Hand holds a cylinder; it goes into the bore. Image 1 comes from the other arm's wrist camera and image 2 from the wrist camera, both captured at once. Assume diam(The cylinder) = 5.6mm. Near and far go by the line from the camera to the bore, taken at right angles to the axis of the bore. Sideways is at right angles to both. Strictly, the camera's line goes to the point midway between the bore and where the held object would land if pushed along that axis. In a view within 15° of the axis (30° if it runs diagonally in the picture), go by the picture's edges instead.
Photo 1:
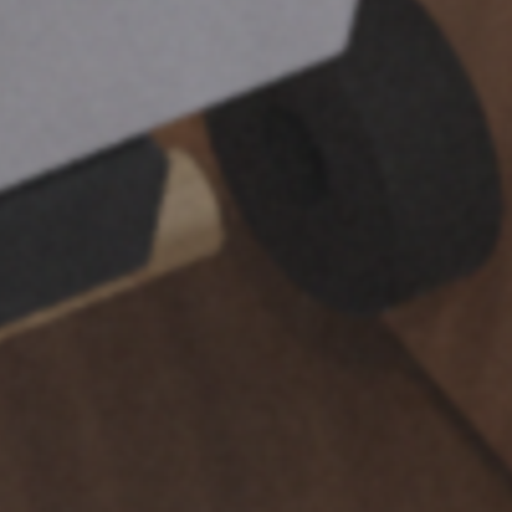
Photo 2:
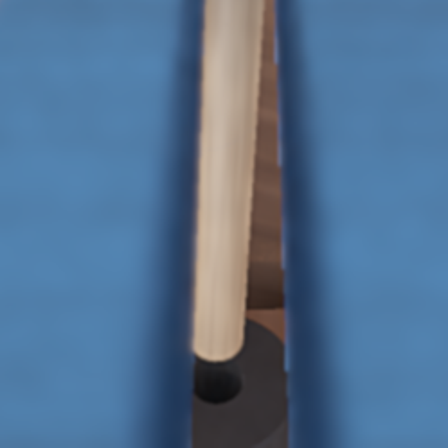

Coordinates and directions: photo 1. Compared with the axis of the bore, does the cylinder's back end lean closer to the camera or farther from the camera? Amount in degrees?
4° farther

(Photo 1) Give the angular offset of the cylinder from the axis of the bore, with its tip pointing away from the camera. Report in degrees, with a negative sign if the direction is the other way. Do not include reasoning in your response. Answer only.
-4
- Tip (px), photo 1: x=192, y=200
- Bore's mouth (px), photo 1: x=293, y=157
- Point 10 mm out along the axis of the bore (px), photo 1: x=130, y=226
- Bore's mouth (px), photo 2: x=216, y=379
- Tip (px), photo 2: x=215, y=338
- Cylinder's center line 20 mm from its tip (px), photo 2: x=223, y=186
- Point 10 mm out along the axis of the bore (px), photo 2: x=215, y=312
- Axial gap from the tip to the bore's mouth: 6 mm
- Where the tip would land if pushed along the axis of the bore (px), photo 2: x=216, y=379
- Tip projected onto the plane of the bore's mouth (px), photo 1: x=293, y=157
